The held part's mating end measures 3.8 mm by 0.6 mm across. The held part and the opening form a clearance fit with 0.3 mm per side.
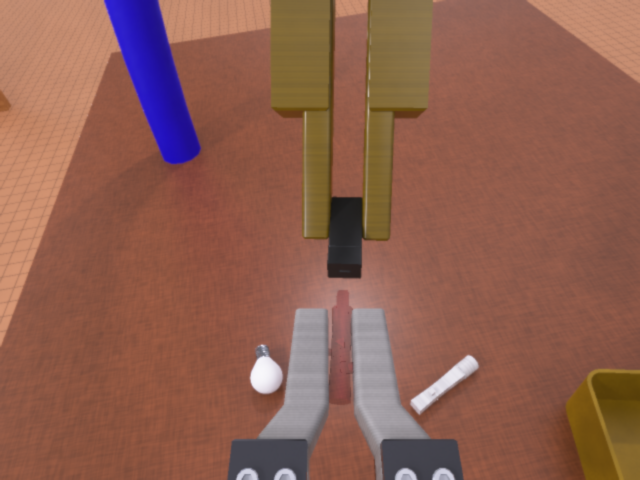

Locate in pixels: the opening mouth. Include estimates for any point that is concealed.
(344, 271)
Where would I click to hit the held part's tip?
(343, 290)
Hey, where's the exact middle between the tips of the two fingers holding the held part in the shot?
(339, 318)
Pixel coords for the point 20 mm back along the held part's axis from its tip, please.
(340, 351)
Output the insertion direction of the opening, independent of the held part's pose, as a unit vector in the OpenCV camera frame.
[0.06, -0.79, 0.62]
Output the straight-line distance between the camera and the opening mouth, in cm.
15.6 cm
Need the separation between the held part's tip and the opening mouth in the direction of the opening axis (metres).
0.0168
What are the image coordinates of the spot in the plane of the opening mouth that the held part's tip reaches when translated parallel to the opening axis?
(344, 246)
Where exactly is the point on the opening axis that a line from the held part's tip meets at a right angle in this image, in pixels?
(342, 313)
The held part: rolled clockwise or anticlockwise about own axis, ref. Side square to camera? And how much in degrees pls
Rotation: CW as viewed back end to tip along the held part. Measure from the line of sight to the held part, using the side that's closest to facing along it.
Hard to tell from this view: somewhere between 4° clockwise and 35° anticlockwise. I'd look again from closer, or from another side.
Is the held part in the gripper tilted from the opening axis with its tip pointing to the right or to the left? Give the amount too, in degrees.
0°
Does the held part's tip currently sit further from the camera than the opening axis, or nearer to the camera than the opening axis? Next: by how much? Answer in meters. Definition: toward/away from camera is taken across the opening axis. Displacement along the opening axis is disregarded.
0.0140 m nearer
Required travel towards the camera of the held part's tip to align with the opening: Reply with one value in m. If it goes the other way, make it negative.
-0.0140
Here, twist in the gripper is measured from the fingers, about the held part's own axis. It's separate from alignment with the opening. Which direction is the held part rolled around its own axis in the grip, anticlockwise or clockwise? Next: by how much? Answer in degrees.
Unclear from this view: probably between 4° clockwise and 34° anticlockwise. A closer look or another angle would help.
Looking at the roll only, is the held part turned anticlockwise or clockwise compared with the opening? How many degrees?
Can't tell exactly from this view: probably between 31° clockwise and 7° anticlockwise. I'd look again from closer, or from another side.
